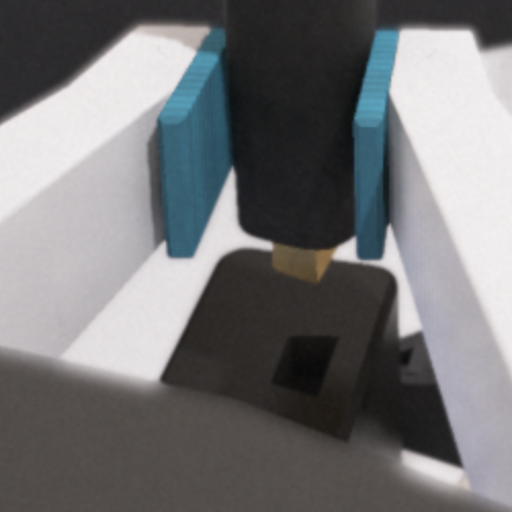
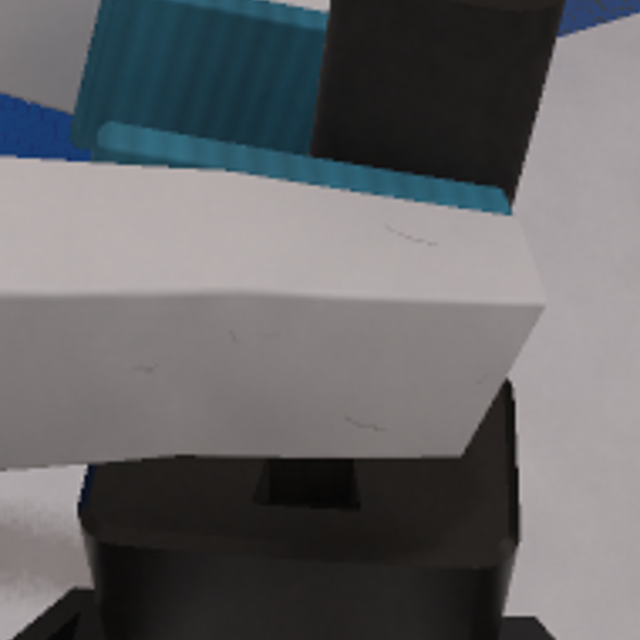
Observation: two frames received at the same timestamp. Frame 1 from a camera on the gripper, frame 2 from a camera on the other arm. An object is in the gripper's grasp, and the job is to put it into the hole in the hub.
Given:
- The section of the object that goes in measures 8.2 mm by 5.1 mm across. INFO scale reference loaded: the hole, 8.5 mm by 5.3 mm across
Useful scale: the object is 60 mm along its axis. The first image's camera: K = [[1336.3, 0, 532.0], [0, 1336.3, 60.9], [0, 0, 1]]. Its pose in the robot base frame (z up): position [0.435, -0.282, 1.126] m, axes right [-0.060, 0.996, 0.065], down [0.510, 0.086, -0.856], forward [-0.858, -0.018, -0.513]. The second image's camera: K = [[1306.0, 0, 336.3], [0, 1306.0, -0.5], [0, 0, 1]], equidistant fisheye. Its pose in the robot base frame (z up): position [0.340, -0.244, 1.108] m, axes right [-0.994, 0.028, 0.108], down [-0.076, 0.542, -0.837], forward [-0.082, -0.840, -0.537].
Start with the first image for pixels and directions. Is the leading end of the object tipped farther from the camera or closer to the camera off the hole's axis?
closer
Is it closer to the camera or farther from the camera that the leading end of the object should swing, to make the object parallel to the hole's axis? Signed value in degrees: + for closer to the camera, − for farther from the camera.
-6
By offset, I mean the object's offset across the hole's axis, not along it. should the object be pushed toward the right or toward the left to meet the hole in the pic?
toward the left
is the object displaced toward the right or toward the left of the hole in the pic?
toward the right
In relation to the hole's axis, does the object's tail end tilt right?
yes
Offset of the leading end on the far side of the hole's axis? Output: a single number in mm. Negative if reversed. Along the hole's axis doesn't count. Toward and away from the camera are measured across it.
3.9
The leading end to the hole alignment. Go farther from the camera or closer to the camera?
closer
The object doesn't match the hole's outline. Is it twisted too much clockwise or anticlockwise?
clockwise
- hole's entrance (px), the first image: x=304, y=362
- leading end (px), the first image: x=309, y=259
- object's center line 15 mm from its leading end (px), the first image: x=305, y=137
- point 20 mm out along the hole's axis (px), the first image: x=292, y=222
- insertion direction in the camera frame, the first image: [-0.04, 0.81, 0.59]
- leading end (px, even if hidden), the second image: x=366, y=390
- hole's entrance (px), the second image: x=308, y=480
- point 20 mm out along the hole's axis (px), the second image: x=309, y=302
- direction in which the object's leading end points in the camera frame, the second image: [-0.12, 0.84, 0.53]
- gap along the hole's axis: 11.1 mm
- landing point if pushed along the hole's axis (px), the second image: x=361, y=482
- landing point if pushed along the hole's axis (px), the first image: x=314, y=333
